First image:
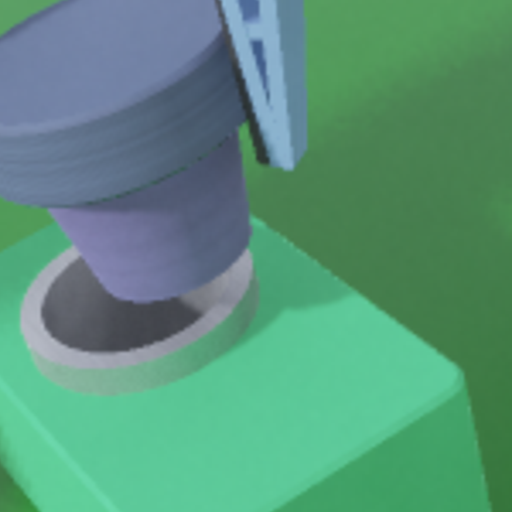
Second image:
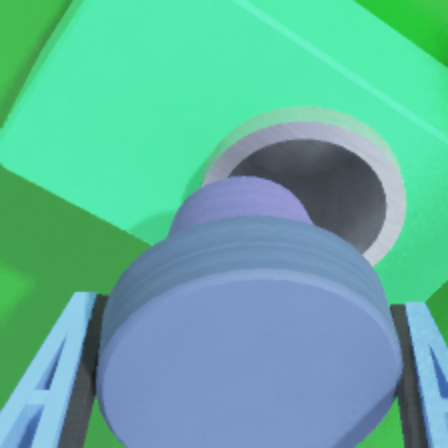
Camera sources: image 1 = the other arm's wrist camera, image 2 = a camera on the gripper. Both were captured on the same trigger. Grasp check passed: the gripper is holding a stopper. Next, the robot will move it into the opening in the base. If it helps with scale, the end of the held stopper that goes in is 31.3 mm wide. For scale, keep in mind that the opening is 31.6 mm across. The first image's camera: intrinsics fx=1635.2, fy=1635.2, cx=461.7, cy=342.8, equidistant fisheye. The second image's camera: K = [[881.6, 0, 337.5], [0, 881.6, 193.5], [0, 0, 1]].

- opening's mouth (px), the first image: [134, 288]
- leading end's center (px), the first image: [175, 251]
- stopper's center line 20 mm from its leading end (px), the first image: [132, 142]
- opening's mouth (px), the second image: [303, 211]
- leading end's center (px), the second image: [240, 234]
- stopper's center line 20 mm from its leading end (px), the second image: [246, 310]
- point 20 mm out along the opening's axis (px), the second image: [305, 279]
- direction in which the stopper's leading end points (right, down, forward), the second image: [-0.14, -0.57, 0.81]
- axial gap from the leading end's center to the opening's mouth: 9.7 mm
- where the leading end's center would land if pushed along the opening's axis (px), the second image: [242, 202]
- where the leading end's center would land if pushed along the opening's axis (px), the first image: [191, 300]
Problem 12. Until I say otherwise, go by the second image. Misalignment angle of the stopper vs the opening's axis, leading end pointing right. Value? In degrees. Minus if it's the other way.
-5
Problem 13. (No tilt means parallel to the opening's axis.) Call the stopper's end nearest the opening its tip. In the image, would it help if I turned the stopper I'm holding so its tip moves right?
Yes
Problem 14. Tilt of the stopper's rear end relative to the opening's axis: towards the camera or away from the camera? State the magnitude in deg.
0 degrees
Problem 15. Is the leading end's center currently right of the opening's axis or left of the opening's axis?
left
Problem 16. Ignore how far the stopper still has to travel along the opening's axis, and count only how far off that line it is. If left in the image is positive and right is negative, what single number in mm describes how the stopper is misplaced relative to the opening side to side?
+11.3 mm
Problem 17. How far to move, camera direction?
1.7 mm away from the camera.
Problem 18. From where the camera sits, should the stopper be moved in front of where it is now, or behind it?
behind
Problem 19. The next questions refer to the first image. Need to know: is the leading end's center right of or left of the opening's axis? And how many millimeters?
8.0 mm right
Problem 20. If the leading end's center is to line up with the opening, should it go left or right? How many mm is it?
8.0 mm left
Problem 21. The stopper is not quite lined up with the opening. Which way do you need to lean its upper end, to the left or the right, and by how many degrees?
To the right, 4°
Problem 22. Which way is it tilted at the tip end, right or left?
right
